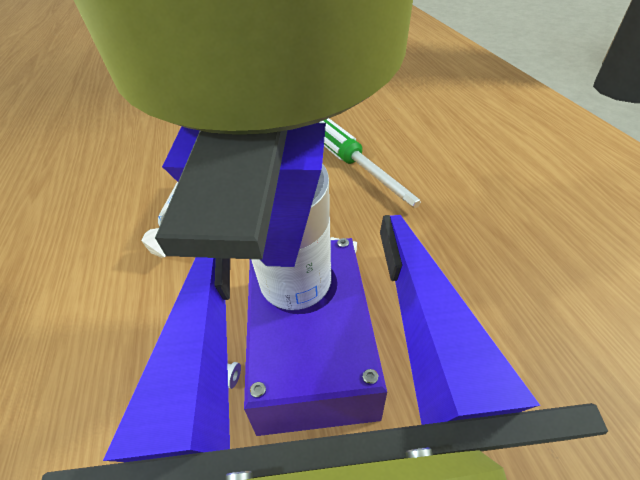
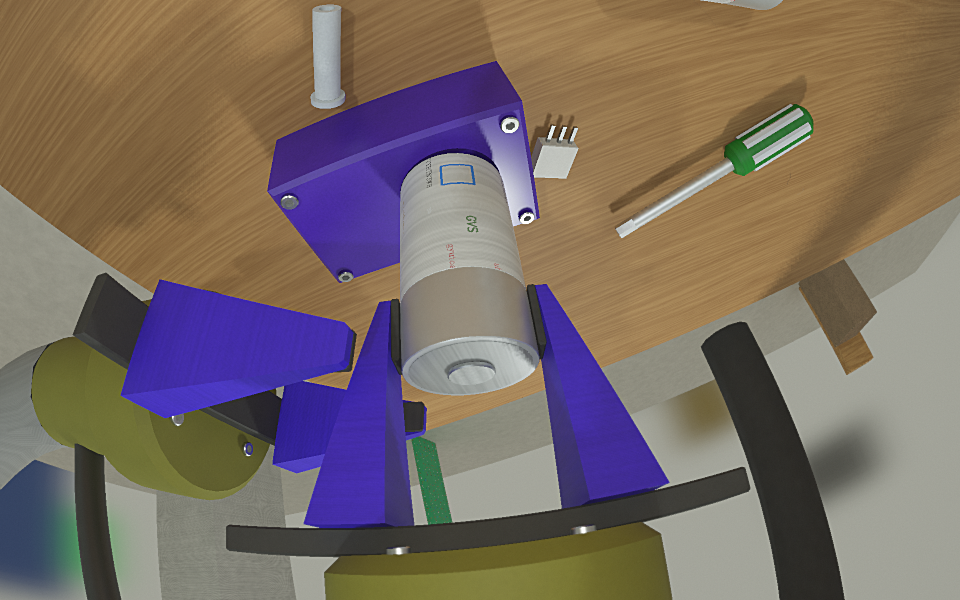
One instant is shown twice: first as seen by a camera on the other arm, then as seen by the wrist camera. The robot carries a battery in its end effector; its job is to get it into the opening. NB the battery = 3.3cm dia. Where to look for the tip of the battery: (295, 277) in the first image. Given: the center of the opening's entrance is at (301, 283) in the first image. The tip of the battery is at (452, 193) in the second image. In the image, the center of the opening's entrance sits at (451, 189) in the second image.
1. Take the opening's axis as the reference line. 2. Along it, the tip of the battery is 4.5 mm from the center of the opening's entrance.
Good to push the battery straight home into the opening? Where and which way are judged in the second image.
Not yet. Swing the battery's back end 6.9 deg right, pivoting on its tip. Move the battery 0.25 cm to the far side. Then push it straight in.
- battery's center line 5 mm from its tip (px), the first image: (294, 271)
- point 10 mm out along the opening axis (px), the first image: (299, 269)
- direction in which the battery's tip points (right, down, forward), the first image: [0.03, 0.61, 0.79]
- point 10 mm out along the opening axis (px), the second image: (457, 210)
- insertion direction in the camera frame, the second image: [-0.23, -0.82, 0.53]
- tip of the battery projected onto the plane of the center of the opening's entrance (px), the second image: (449, 184)
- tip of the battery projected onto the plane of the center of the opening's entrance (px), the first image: (296, 284)

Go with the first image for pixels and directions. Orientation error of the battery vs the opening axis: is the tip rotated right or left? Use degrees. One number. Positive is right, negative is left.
0.8
